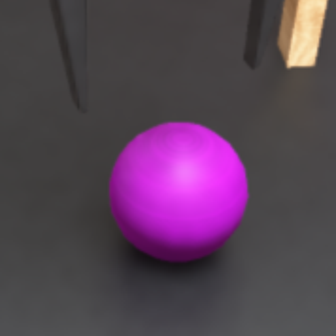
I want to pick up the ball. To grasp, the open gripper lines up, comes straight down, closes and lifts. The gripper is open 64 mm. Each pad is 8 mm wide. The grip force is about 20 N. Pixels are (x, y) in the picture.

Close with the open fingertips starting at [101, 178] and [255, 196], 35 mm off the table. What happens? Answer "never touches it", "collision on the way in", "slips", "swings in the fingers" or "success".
success
